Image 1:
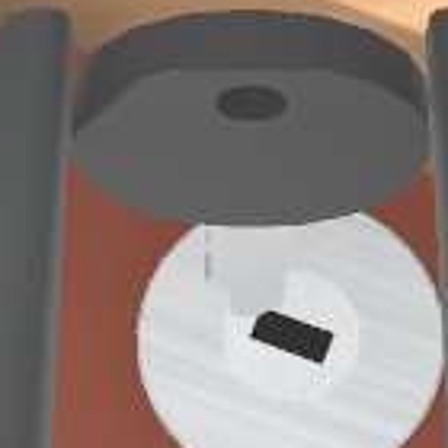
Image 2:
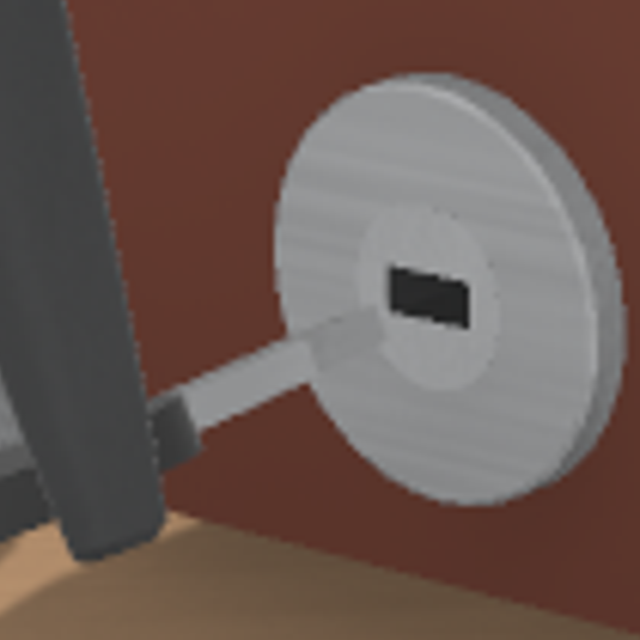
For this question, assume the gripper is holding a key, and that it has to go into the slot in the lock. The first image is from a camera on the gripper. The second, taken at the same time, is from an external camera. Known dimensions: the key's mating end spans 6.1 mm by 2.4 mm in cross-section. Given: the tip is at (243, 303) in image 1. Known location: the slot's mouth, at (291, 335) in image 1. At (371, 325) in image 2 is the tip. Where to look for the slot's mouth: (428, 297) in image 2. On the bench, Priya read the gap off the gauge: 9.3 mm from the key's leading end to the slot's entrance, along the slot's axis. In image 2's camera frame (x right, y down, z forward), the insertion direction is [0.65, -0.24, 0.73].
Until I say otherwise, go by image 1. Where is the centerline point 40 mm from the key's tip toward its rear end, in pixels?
(252, 43)
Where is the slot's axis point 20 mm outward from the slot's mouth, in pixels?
(300, 266)
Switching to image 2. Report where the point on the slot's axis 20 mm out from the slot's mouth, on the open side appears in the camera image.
(202, 378)
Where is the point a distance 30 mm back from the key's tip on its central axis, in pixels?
(17, 487)
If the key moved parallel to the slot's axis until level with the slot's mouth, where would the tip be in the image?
(474, 287)
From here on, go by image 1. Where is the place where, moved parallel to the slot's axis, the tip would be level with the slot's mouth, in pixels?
(244, 332)
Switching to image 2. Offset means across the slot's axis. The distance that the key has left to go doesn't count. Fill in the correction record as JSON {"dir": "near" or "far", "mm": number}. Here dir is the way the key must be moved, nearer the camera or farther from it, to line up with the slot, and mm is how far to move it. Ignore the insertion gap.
{"dir": "far", "mm": 4.2}
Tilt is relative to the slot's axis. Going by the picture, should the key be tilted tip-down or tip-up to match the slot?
tip-down
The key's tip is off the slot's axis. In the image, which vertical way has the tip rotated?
Up
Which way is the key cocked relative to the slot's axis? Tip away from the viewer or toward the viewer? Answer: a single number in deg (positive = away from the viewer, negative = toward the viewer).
-1.1
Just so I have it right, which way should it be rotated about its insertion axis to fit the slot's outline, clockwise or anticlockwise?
Clockwise
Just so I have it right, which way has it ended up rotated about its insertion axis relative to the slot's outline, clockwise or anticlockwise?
Anticlockwise
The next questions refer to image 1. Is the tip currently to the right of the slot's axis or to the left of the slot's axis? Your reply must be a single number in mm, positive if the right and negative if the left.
-4.2
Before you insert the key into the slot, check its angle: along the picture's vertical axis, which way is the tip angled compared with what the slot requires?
Down
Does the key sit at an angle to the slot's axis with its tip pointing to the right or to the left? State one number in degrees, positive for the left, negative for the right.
1.0
